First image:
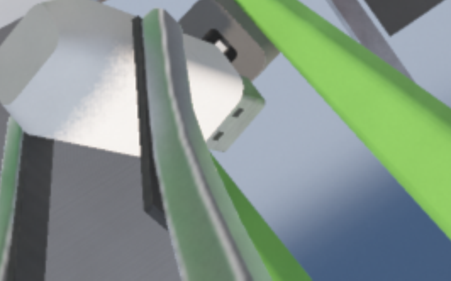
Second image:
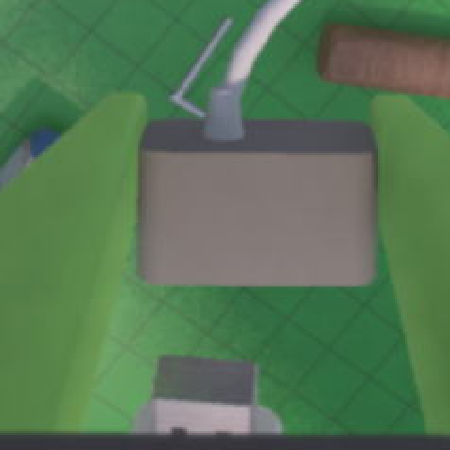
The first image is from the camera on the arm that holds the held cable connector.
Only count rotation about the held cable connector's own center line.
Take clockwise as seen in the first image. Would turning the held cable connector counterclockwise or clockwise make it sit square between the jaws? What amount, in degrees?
Clockwise, 13 degrees
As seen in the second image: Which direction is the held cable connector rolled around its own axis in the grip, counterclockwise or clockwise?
Clockwise
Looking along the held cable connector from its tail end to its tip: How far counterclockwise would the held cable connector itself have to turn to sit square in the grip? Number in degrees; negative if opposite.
-13
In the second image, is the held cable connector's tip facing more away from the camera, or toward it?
Toward
